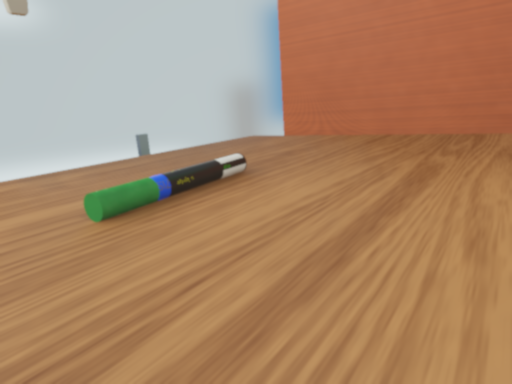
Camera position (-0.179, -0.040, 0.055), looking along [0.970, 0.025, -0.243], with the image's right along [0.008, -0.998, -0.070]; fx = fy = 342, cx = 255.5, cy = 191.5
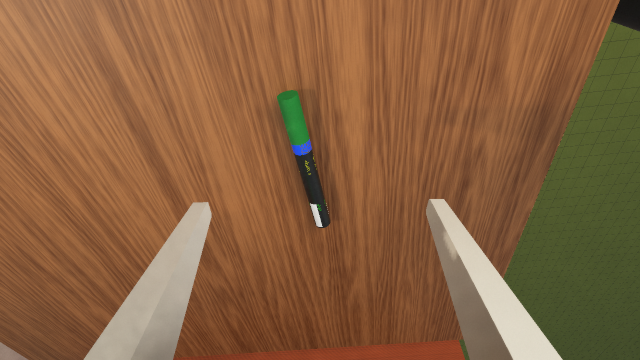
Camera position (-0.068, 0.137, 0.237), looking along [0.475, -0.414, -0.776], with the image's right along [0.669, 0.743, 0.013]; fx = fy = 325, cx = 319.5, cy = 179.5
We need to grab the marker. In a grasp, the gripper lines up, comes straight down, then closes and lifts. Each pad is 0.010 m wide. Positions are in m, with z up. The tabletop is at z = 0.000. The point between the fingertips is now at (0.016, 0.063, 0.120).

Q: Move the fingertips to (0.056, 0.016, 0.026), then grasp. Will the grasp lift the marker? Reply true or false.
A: false

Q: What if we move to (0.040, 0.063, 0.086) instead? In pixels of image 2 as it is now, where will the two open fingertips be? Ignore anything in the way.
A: (256, 188) and (432, 186)

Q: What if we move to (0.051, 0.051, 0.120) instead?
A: (248, 252) and (439, 249)

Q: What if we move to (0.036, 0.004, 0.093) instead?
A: (191, 239) and (353, 236)
